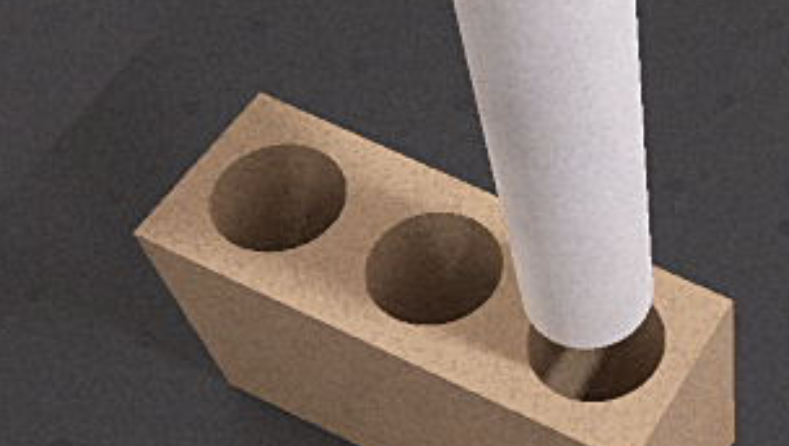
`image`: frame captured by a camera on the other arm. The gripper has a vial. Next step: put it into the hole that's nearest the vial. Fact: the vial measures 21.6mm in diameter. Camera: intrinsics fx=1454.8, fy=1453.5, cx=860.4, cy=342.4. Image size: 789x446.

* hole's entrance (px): x=596, y=341
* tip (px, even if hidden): x=588, y=293
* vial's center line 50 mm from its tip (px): x=563, y=121
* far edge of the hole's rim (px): x=586, y=283
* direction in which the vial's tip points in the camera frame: [-0.10, 0.45, 0.89]
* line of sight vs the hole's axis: 31°
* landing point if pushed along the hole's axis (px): x=595, y=337

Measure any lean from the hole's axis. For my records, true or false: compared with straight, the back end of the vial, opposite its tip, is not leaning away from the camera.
True

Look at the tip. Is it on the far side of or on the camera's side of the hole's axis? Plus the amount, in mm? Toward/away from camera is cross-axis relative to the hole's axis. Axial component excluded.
far side, 0.7 mm

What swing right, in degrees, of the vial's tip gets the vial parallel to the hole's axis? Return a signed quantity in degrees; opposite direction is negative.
1
